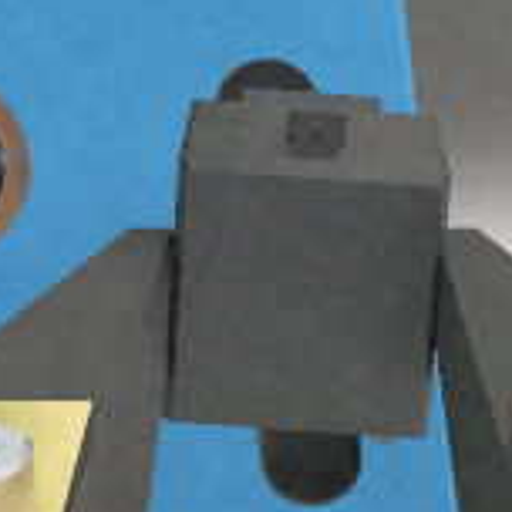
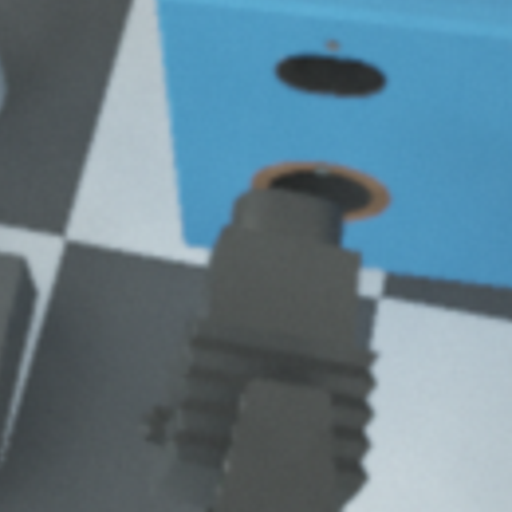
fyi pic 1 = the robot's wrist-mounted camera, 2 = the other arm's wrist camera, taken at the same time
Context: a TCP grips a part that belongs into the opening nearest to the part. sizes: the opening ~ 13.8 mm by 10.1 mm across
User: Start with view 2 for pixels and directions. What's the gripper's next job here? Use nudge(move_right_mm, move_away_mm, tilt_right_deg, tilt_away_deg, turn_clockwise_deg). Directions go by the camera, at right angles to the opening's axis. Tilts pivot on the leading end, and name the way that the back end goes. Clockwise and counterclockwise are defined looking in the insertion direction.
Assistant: nudge(3.0, 3.9, 0, 0, -11)
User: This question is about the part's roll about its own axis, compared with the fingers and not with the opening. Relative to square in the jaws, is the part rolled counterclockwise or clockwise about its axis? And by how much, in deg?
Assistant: Clockwise, 4 degrees
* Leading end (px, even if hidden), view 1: [304, 158]
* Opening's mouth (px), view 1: [269, 126]
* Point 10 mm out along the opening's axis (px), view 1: [267, 157]
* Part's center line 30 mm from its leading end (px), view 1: [305, 288]
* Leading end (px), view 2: [289, 208]
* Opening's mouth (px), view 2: [330, 76]
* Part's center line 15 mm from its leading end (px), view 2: [273, 330]
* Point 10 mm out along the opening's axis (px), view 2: [321, 147]
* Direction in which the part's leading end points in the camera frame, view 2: [0.12, -0.84, 0.53]
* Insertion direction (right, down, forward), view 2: [0.12, -0.84, 0.53]
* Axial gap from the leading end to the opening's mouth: 20.3 mm
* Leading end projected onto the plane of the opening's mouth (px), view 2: [308, 58]
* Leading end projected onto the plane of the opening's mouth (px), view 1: [304, 96]
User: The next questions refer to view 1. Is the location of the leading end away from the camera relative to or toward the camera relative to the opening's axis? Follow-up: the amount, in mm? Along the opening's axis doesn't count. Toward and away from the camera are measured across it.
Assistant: Toward, 3.4 mm
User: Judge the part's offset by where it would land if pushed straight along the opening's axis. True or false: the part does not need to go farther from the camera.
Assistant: False
